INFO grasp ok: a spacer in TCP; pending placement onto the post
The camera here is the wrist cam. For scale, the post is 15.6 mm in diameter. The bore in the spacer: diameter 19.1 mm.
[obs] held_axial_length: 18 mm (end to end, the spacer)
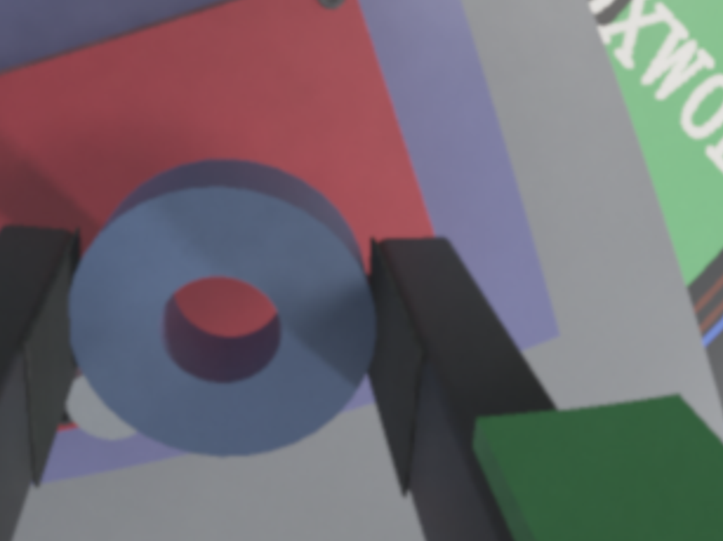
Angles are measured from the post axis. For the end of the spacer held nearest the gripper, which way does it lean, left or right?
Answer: left
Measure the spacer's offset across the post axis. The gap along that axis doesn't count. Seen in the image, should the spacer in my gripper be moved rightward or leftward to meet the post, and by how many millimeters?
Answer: Leftward, 16.8 mm
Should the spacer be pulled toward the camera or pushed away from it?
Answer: pushed
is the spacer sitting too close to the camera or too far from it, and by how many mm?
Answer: too close to the camera, 31.3 mm
